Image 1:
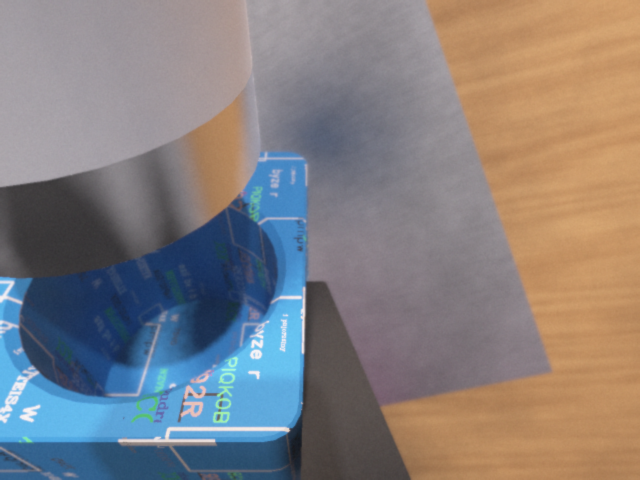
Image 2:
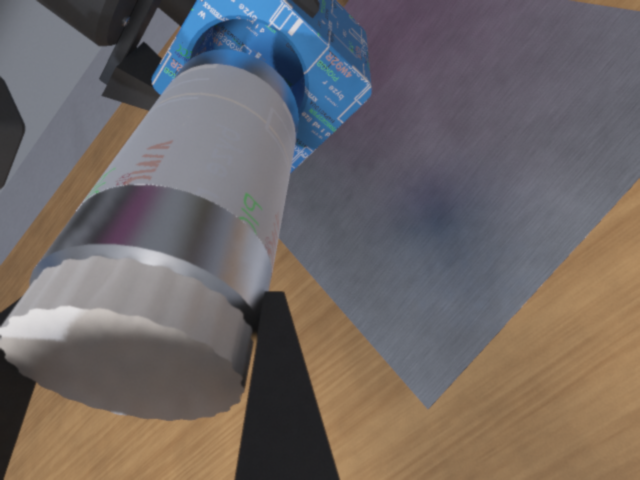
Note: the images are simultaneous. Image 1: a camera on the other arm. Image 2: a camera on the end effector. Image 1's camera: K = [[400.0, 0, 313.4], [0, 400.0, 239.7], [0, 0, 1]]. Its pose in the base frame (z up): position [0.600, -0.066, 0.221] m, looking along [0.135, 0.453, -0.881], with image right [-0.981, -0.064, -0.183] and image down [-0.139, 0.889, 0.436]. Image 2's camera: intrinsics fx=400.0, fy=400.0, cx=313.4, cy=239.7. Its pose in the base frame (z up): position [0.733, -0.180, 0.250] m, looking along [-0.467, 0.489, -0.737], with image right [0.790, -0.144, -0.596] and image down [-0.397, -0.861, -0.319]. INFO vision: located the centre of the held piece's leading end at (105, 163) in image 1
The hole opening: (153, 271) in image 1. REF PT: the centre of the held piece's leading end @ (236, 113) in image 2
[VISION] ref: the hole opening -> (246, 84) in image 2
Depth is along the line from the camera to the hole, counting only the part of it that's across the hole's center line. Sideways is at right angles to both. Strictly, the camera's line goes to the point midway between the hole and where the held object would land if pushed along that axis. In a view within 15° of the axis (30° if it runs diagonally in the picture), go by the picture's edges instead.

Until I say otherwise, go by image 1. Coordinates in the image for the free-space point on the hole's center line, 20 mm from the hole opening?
(123, 204)
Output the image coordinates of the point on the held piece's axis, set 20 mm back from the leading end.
(52, 44)
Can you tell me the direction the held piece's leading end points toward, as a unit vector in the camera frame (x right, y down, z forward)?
[0.00, 0.69, 0.72]
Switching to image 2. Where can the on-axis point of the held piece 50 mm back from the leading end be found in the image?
(206, 184)
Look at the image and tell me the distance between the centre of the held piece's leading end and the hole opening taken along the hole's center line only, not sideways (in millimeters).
28.8 mm
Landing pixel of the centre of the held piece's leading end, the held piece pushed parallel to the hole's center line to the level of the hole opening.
(247, 84)
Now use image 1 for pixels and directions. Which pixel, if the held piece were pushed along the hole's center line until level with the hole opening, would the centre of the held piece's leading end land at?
(153, 269)
